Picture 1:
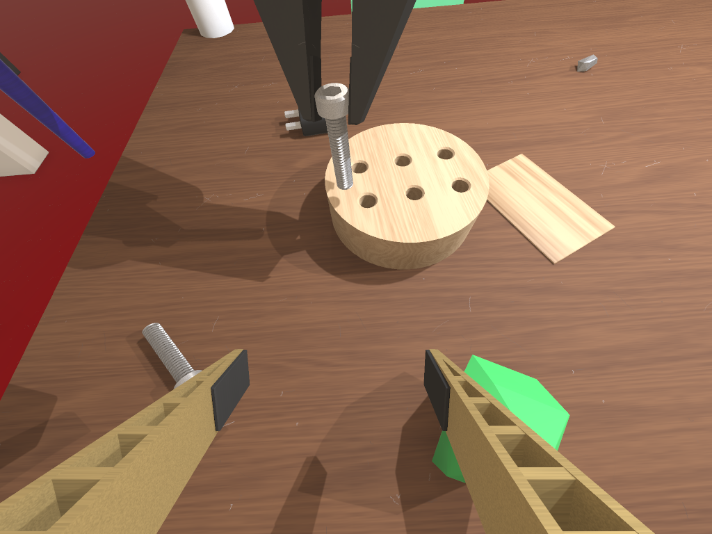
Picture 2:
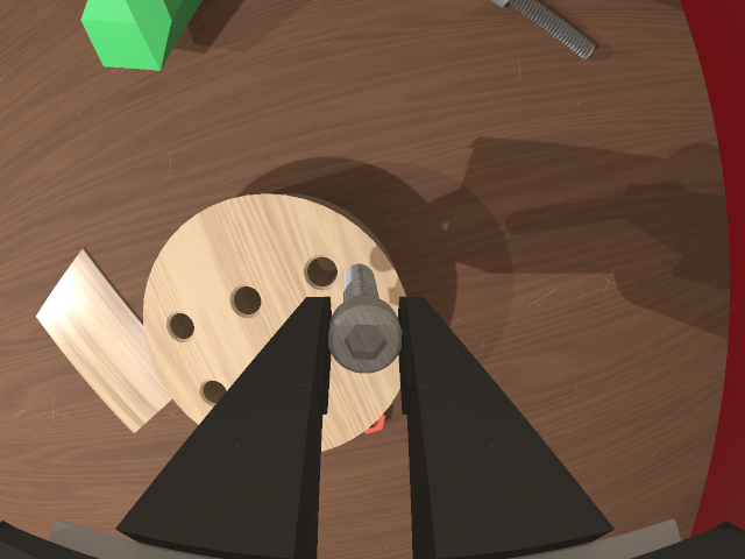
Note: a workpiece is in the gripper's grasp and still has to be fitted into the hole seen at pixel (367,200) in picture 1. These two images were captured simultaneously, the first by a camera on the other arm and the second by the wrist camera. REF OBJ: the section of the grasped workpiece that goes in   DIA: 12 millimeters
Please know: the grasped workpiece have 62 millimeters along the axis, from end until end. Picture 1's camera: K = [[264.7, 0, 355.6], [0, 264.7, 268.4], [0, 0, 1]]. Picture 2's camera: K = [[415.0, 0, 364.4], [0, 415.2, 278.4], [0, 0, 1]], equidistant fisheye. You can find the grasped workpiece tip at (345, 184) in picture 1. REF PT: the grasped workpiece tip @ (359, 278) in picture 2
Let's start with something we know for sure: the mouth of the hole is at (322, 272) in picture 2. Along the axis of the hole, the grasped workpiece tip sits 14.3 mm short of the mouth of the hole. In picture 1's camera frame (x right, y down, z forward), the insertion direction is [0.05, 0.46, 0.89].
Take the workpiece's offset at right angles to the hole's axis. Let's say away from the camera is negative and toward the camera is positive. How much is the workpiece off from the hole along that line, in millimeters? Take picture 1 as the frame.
-3.2 mm
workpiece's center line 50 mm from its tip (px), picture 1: (335, 114)
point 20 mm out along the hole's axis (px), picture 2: (316, 282)
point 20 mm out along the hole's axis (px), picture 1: (367, 180)
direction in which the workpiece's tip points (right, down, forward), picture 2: [-0.04, -0.26, 0.97]
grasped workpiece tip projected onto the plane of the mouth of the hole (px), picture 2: (359, 271)
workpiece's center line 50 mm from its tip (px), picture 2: (363, 325)

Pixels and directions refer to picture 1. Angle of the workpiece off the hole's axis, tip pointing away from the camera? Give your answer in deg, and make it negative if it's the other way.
-3
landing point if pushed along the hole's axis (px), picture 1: (346, 198)
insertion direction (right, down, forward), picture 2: [0.00, -0.21, 0.98]

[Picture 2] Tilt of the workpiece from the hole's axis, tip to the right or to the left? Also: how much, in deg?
left, 2 deg
